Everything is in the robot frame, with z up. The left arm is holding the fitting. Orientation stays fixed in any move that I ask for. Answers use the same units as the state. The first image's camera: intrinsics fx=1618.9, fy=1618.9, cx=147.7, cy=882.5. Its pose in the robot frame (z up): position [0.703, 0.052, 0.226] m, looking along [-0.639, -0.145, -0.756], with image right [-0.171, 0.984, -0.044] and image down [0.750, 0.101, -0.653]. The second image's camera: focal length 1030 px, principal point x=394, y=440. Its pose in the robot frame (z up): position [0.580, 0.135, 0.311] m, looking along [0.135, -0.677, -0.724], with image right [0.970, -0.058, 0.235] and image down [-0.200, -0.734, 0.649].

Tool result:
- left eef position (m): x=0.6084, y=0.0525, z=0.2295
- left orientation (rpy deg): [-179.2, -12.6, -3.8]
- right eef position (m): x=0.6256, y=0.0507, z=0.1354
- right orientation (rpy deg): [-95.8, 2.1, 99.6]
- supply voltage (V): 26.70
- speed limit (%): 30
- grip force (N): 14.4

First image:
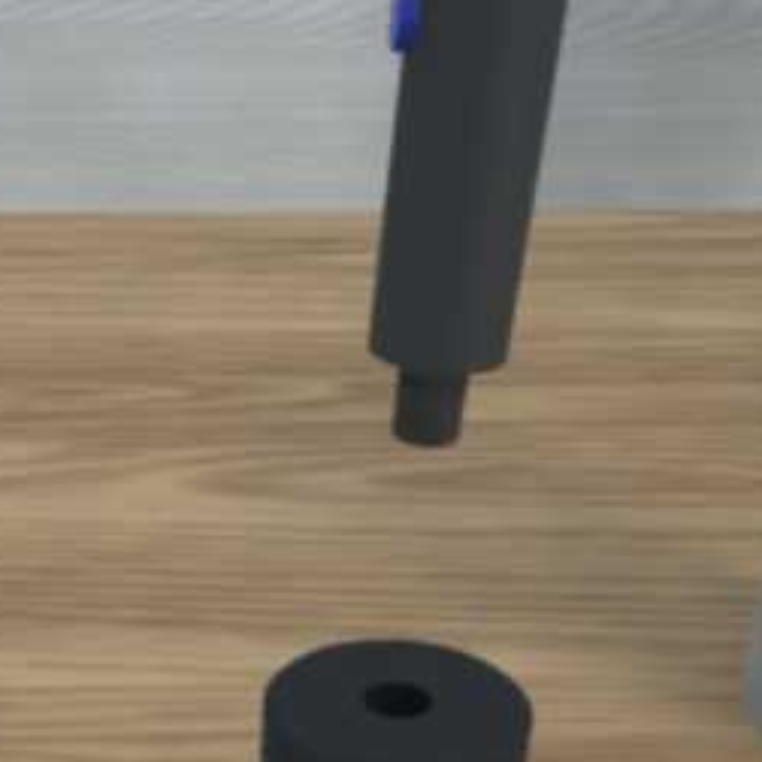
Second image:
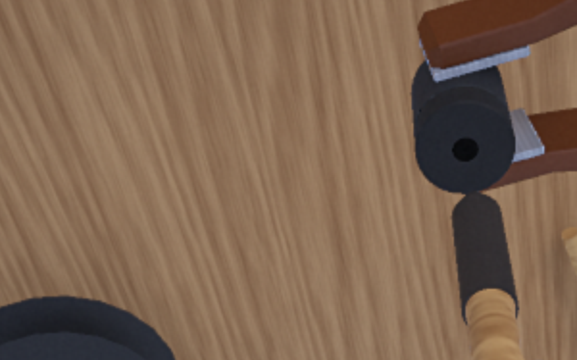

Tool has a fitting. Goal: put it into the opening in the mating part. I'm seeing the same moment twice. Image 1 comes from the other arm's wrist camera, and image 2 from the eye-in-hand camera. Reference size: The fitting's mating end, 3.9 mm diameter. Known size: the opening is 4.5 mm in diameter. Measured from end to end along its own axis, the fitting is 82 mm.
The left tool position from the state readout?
x=0.6084, y=0.0525, z=0.2295
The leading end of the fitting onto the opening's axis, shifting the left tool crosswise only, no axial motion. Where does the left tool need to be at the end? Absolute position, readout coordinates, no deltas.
x=0.6082, y=0.0524, z=0.2295
